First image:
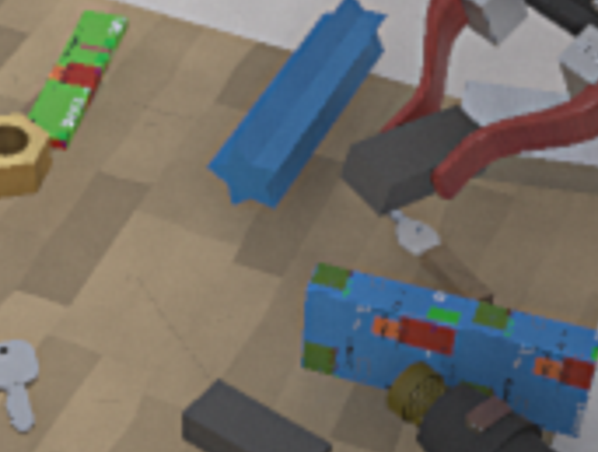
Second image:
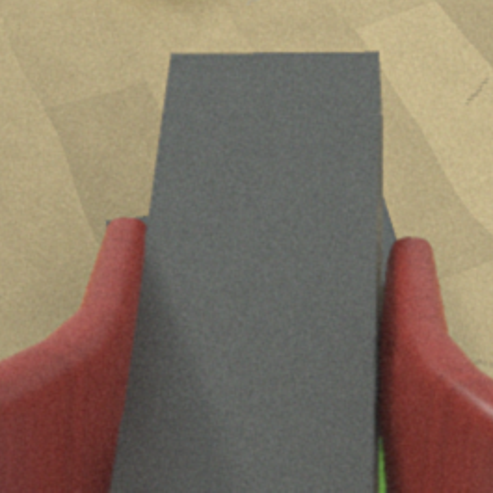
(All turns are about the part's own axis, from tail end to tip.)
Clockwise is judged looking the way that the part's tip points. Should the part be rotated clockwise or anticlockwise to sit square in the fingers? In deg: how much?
Clockwise, 7 deg
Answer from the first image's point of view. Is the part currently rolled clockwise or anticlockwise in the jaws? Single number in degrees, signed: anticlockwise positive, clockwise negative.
-7
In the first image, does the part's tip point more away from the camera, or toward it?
Toward
